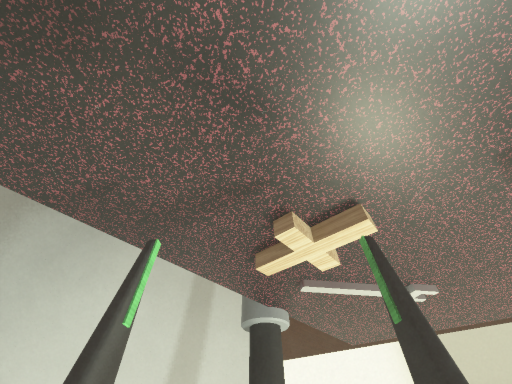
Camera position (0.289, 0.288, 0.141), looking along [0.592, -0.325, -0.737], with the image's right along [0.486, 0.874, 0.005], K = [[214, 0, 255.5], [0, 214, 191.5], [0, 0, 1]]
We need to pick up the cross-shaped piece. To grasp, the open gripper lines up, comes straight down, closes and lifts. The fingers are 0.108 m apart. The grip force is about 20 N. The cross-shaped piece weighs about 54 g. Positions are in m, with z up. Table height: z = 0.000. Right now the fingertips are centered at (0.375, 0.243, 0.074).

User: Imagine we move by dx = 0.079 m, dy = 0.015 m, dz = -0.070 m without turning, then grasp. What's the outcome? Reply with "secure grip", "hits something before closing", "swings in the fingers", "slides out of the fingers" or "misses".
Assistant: hits something before closing

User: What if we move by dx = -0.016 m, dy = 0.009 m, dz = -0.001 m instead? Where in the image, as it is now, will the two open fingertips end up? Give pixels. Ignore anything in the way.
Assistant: (149, 218) and (372, 213)

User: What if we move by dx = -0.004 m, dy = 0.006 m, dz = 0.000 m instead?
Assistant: (162, 234) and (370, 230)
